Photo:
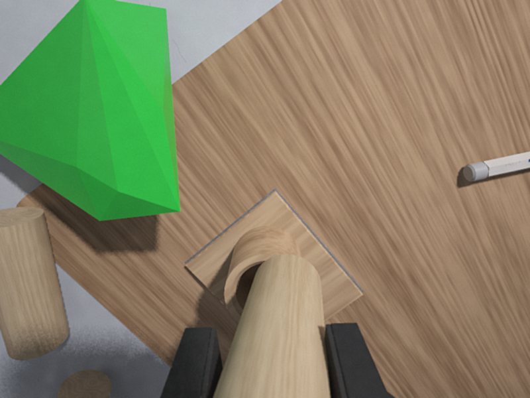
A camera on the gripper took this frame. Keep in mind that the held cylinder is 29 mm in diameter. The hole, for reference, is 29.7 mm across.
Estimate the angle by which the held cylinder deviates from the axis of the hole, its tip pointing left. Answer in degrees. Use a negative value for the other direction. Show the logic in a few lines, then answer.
Tip at [287, 285]
50 mm back along its center line: [275, 378]
If it were straight, that would be at [300, 378]
The difference has a component of 25.3 px left
At about 3.64 px/mm, that's 25.3 / 3.64 = 7.0 mm
Its rear end leans asin(7.0 / 50) = 8° that way, so its tip points right
Answer: -8

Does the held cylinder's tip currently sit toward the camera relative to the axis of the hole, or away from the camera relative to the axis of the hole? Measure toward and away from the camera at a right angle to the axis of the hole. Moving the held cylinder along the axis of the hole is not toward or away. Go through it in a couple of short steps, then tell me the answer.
Tip at [287, 285], hole at [267, 294]
Gap along the axis ≈ 5.7 mm
Pushed straight in, it lands at [286, 278]
Its miss has a component of 14.5 px toward the camera
Scale that way ≈ 1.99 px/mm
Offset = 14.5 / 1.99 = 7.3 mm
Answer: toward

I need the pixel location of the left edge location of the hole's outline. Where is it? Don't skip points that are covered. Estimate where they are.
[235, 296]

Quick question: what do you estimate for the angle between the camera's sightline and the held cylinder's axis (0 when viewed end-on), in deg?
30°

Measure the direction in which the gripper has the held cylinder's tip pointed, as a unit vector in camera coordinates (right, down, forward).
[0.14, -0.24, 0.96]
